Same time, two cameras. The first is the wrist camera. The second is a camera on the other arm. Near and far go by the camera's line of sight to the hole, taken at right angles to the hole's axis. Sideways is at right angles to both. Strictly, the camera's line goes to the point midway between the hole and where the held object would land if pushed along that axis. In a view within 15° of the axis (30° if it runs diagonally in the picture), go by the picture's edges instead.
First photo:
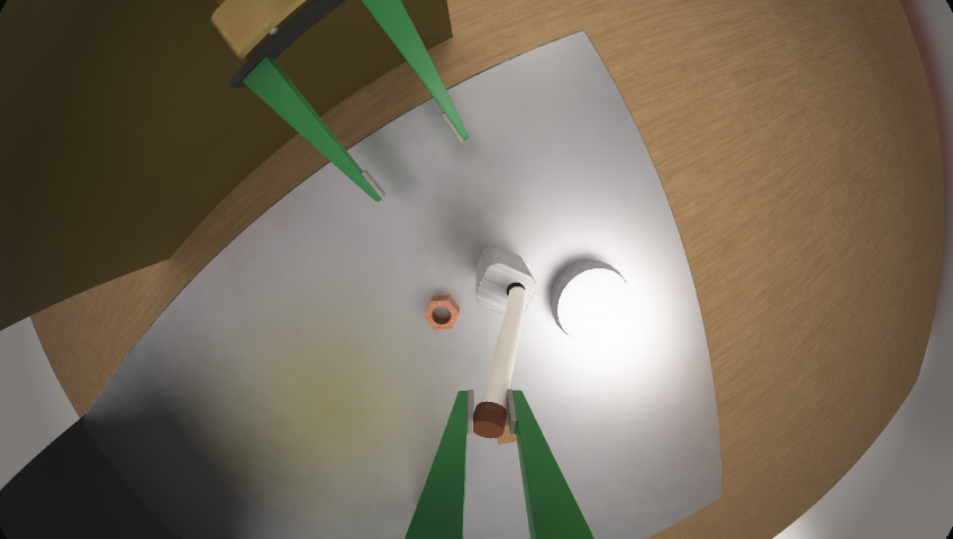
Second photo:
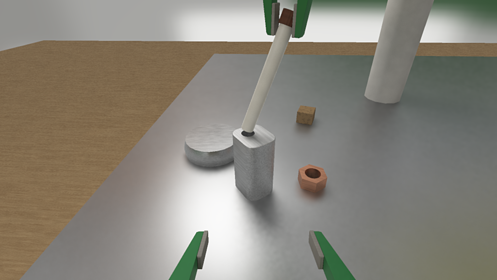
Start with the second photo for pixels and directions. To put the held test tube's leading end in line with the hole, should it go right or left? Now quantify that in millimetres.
right, 1 mm

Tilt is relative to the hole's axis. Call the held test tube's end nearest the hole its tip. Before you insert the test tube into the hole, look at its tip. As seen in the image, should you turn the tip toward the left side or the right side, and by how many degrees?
The right side, 20 degrees

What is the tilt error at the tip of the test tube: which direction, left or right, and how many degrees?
Left, 20°

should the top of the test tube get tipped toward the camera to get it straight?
yes

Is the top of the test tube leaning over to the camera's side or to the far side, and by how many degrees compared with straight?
To the far side, 7 degrees.

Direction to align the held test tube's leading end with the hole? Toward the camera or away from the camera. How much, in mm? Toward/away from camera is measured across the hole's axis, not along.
toward, 1 mm

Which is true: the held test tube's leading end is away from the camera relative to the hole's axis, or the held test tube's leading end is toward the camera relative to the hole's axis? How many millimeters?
away, 1 mm
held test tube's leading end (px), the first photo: (518, 293)
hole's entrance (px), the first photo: (515, 291)
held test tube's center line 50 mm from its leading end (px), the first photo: (506, 348)
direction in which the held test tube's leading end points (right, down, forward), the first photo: [0.22, -0.52, 0.83]
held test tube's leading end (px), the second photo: (246, 129)
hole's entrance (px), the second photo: (247, 133)
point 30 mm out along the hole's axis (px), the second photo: (247, 102)
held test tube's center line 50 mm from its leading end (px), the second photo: (267, 77)
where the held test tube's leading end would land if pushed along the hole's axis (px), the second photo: (247, 132)
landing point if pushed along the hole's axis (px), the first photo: (517, 291)
